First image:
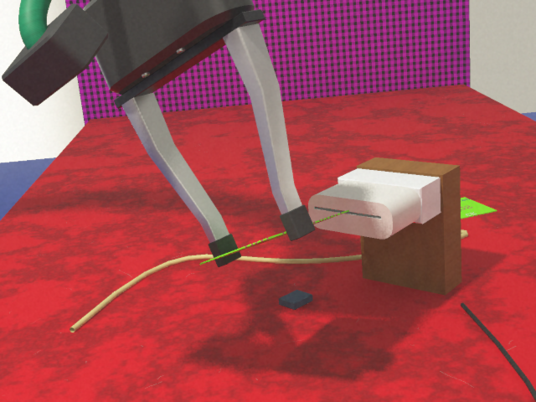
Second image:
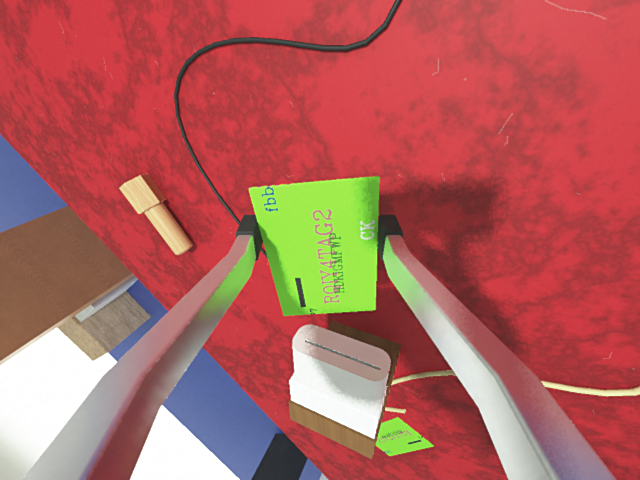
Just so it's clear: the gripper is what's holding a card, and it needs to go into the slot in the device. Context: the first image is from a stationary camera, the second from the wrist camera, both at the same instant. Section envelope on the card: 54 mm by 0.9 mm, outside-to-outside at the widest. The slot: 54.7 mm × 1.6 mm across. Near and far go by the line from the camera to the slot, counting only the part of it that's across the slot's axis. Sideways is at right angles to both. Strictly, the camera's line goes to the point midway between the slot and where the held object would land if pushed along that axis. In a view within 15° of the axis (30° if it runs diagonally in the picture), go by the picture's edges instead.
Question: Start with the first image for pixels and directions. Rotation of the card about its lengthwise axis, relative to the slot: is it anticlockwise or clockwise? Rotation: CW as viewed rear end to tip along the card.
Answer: anticlockwise
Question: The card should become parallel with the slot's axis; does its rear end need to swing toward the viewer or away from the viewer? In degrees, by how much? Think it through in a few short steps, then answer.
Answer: Tip at [315, 223]
50 mm back along its center line: [270, 238]
If it were straight, that would be at [267, 248]
The difference has a component of 6.3 px toward the viewer
At about 1.21 px/mm, that's 6.3 / 1.21 = 5.2 mm
Its rear end leans asin(5.2 / 50) = 6° that way, so its tip points away from the viewer
Final answer: away, 6°
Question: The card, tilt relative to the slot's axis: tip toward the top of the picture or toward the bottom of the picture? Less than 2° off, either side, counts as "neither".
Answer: down
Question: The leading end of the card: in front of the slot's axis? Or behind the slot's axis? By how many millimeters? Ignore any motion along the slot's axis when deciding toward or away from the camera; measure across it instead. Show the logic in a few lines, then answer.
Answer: The first image: tip at [315, 223], slot at [346, 212]
The second image: tip at [329, 312], slot at [340, 354]
Let g be the gap along the axis, d the offset away from the first image's camera, and s the offset downward in the first image
s ≈ -3.4 mm
In the first image it looks 20.5 mm out along the axis: 0.62 g + 0.79 d = 20.5
In the second image it looks -8.5 mm across the axis (right is positive): 0.98 d - 0.21 s = -8.5
Solving: g = 45.0 mm, d = -9.4 mm
Final answer: in front, 9.4 mm
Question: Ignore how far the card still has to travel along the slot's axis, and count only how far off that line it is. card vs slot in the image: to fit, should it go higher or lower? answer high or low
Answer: low
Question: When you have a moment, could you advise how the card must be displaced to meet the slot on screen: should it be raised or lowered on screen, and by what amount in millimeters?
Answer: Lowered, 3.4 mm
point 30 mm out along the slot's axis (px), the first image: [321, 225]
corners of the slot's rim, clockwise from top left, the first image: [315, 206], [379, 216], [380, 218], [315, 208]
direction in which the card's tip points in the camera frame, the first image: [0.59, -0.16, 0.79]
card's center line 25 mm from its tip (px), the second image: [325, 283]
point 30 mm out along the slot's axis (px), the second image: [342, 324]
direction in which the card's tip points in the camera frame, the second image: [0.10, 0.78, 0.62]
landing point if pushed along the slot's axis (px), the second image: [327, 359]
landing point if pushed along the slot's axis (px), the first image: [353, 203]
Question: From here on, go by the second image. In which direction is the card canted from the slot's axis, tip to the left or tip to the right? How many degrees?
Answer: right, 5°
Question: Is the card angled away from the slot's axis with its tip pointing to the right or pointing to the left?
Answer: right
